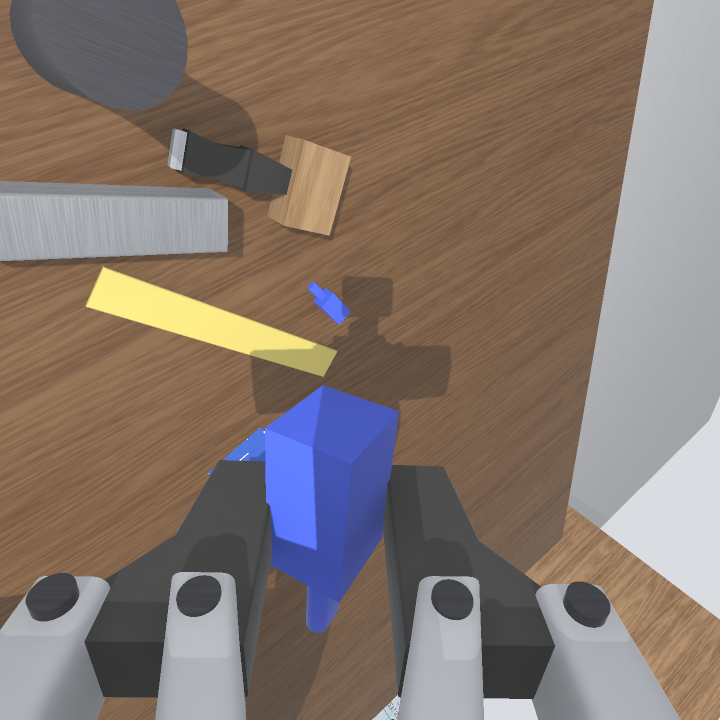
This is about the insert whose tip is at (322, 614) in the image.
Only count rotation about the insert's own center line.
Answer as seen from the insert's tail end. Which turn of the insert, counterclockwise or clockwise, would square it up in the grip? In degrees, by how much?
counterclockwise, 30°
